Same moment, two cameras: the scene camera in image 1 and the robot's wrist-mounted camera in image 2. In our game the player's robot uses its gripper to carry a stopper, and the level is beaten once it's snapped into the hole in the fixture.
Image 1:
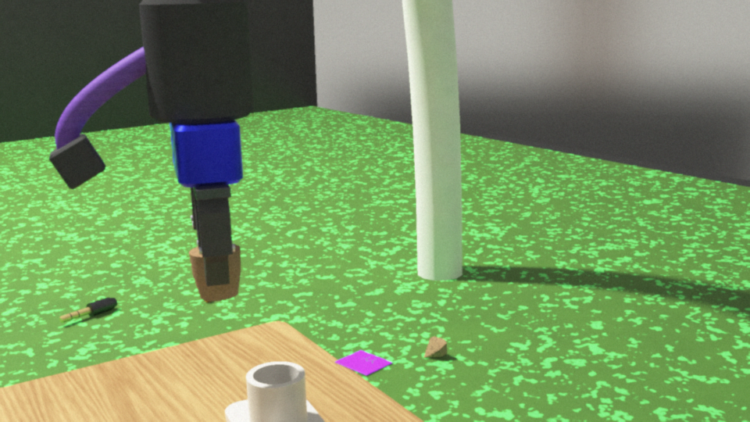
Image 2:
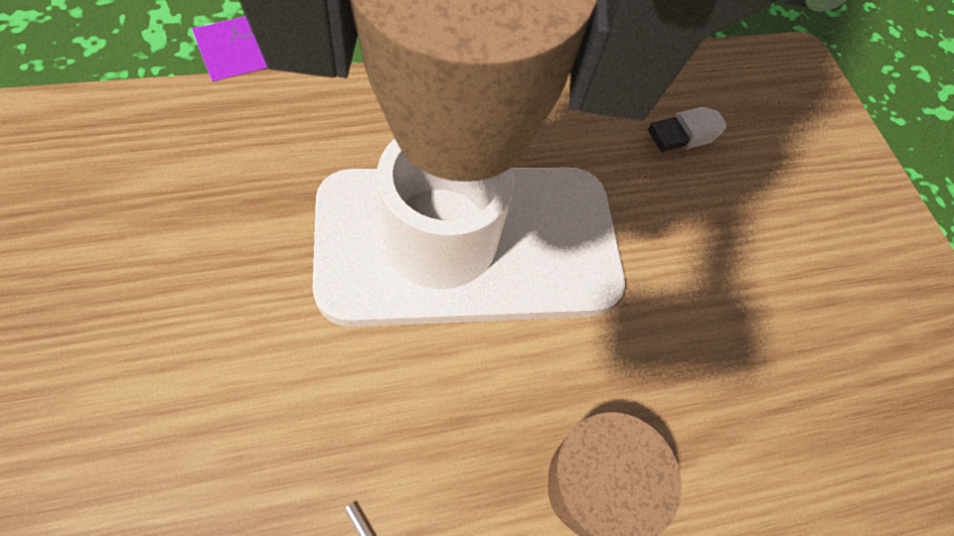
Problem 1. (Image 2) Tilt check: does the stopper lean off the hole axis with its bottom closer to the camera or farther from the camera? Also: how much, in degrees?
1 degree farther
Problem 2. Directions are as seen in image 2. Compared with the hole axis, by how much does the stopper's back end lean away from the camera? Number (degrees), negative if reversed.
-1
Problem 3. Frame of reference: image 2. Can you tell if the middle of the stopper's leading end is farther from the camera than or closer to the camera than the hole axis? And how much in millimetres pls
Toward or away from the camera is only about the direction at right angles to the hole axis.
34 mm closer
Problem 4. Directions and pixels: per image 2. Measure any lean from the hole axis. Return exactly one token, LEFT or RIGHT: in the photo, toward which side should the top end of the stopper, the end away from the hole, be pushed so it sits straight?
RIGHT
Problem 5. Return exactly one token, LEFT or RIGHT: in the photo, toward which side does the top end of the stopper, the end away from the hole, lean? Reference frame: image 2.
LEFT
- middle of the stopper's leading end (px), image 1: (219, 295)
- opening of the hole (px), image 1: (275, 374)
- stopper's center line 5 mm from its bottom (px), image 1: (218, 287)
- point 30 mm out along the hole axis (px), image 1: (273, 332)
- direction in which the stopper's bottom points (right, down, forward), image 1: [0.05, 0.97, 0.22]
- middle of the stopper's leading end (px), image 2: (462, 123)
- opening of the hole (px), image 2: (446, 174)
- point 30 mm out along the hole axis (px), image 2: (454, 102)
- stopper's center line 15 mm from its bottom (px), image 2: (467, 58)
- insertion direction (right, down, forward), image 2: [-0.11, 0.45, 0.88]
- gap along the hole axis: 62 mm
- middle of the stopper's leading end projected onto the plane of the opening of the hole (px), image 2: (441, 279)
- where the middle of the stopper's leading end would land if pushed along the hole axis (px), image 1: (225, 382)
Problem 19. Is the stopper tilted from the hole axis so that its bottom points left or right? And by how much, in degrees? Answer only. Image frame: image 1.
1 degree right
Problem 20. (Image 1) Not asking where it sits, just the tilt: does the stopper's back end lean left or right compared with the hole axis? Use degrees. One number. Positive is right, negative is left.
-1
